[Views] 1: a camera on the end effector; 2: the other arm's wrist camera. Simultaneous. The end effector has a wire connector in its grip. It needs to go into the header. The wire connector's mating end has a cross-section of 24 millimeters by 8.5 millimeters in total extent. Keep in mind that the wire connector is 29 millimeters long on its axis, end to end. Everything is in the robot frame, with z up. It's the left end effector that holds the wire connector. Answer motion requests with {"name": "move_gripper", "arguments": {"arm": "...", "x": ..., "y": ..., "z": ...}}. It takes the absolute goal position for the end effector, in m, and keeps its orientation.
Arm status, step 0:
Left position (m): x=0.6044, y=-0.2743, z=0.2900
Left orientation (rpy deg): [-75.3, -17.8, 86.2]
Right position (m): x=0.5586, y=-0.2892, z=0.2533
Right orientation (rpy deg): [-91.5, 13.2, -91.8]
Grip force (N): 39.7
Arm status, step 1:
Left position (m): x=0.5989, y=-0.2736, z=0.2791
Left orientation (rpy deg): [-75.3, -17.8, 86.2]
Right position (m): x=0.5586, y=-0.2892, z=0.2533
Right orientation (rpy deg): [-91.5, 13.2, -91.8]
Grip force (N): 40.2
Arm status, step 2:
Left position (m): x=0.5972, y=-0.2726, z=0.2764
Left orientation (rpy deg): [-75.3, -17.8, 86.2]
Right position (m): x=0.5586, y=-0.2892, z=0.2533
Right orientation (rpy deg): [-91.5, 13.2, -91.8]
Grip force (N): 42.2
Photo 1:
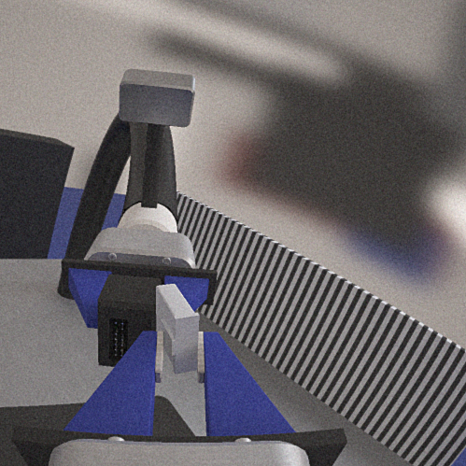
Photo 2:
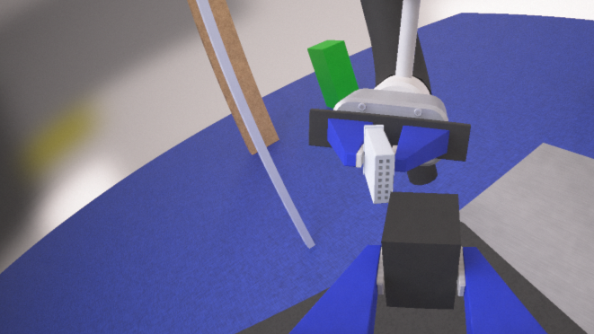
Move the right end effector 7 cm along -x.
{"name": "move_gripper", "arguments": {"arm": "right", "x": 0.4886, "y": -0.2892, "z": 0.2533}}
